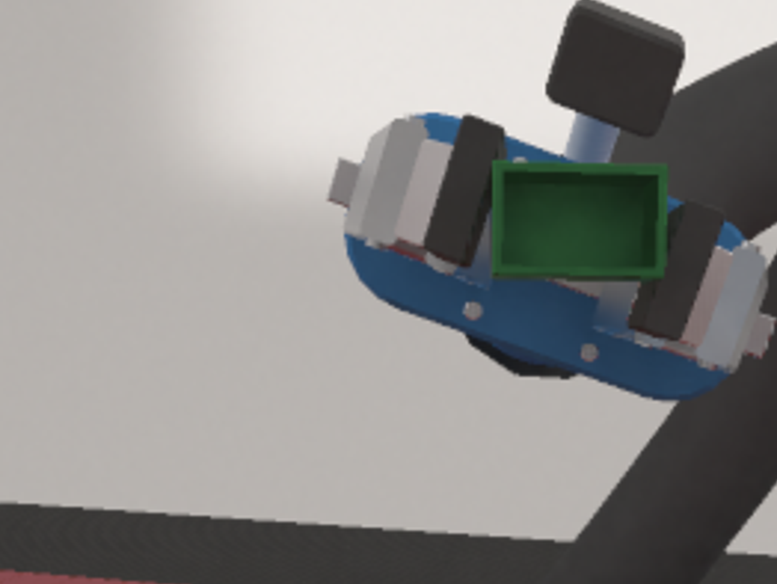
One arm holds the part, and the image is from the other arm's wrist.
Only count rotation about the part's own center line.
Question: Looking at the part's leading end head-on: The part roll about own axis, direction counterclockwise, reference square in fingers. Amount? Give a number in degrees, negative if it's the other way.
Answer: 18

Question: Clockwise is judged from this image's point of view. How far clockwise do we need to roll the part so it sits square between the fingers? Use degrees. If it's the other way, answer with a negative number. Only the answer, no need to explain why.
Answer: 18

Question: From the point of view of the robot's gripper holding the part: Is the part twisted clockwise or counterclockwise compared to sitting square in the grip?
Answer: Clockwise

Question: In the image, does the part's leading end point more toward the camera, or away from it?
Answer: Toward
